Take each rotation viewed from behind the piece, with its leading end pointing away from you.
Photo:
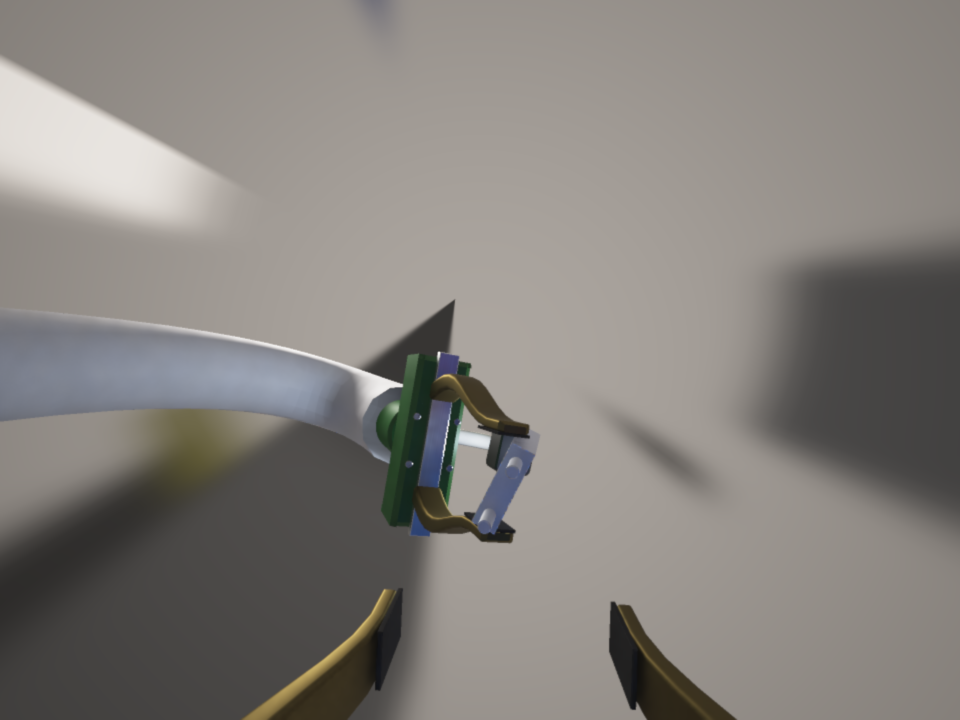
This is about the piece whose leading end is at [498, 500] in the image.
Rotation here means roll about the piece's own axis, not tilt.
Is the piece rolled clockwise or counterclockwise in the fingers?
Counterclockwise
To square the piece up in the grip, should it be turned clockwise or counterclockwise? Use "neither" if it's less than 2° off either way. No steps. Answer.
Clockwise
